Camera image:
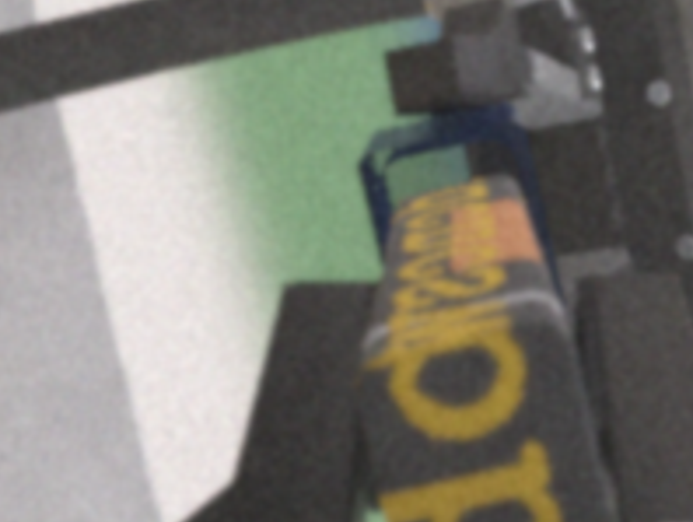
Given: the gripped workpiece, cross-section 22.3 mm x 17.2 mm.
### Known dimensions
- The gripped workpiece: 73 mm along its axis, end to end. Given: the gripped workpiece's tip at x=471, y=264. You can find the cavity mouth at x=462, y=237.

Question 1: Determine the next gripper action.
It's lined up and straight, so guide it straight in.
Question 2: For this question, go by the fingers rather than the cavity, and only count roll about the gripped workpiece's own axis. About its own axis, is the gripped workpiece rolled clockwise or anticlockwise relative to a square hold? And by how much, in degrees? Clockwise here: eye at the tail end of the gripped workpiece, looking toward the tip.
12° anticlockwise
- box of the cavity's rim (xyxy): [369, 133, 553, 339]
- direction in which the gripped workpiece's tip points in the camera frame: [-0.05, -0.10, 0.99]
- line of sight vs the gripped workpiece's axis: 13°
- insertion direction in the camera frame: [-0.04, -0.10, 0.99]
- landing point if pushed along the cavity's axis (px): x=469, y=241
